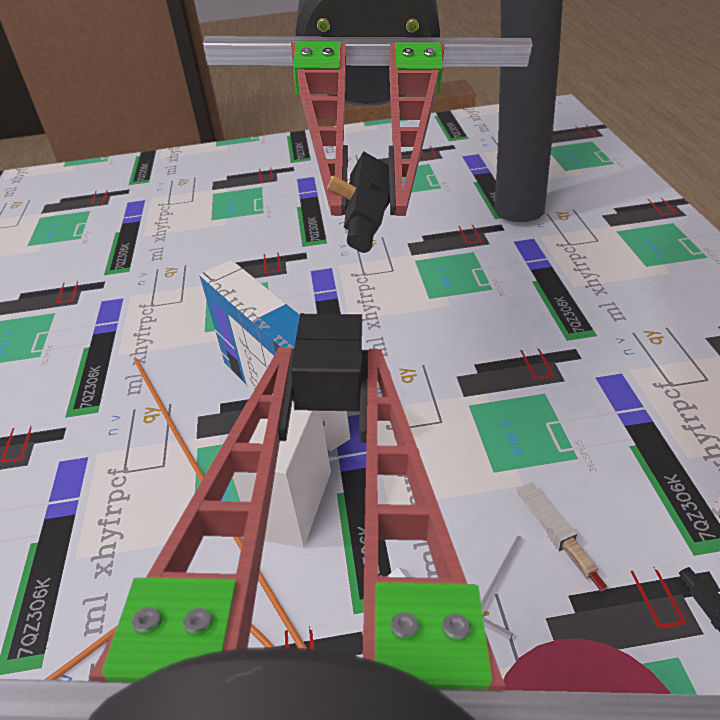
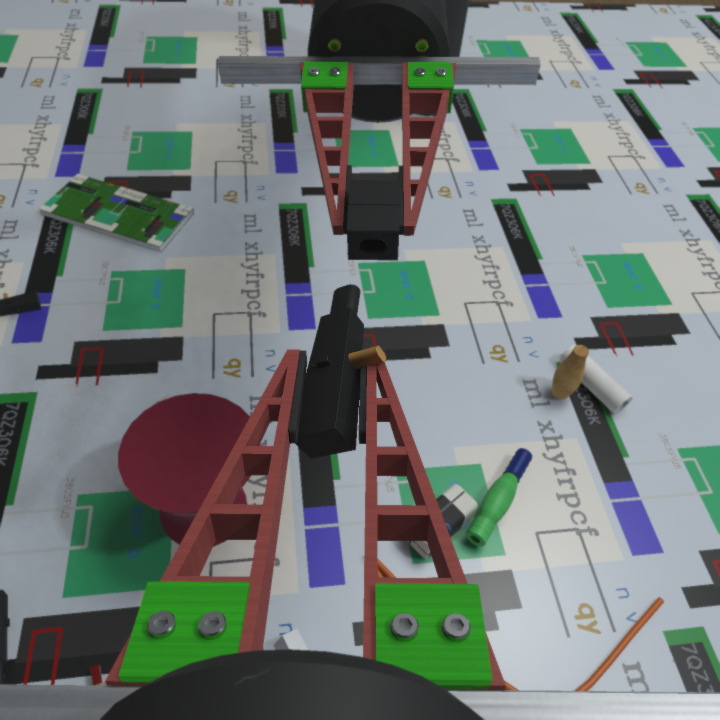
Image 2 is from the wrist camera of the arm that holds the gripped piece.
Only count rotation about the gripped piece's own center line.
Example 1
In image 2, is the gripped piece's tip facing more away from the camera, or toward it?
Away

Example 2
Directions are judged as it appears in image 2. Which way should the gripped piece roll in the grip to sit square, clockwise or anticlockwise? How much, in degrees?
28° clockwise

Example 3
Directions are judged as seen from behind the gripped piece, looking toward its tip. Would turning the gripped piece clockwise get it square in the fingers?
Yes
